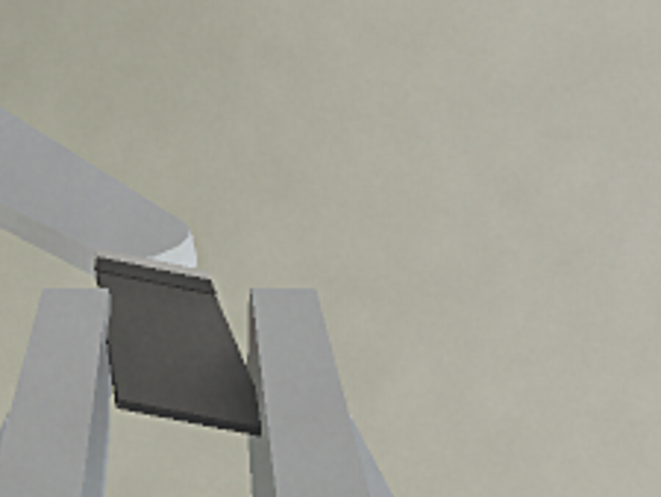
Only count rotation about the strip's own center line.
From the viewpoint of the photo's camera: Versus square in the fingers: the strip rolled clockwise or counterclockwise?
clockwise

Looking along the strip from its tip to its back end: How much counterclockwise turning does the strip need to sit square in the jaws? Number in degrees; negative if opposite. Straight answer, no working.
-12.4
